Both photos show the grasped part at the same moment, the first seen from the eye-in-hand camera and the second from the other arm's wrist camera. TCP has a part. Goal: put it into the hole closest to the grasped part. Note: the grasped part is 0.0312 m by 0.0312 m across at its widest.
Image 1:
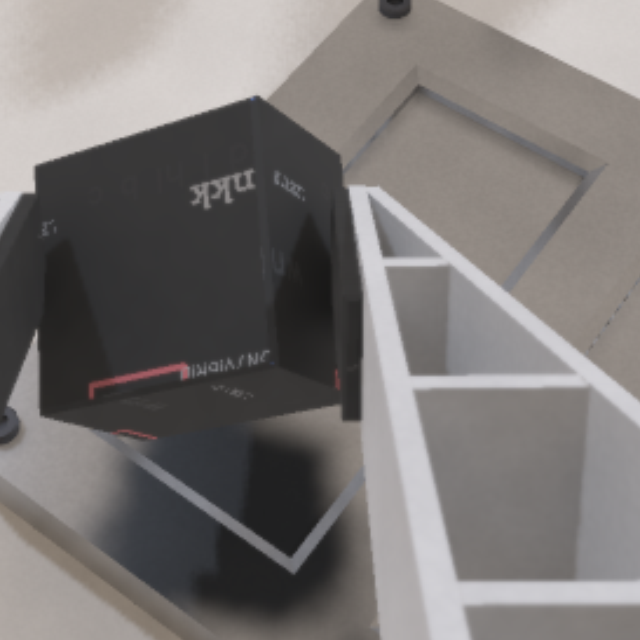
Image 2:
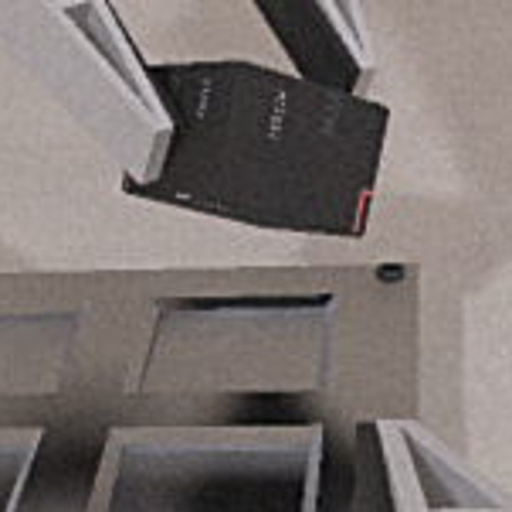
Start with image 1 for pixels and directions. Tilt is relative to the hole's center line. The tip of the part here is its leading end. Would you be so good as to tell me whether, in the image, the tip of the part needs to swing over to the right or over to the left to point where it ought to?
It needs to swing 28° over to the left.
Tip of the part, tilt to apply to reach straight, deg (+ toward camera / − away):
15°
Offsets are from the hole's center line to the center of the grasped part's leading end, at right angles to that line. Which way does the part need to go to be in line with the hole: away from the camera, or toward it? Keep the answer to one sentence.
It needs to go toward the camera.
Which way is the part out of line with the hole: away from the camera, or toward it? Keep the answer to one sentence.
It is out of line away from the camera.
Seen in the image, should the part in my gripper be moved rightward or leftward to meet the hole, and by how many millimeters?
Rightward, 2.1 mm
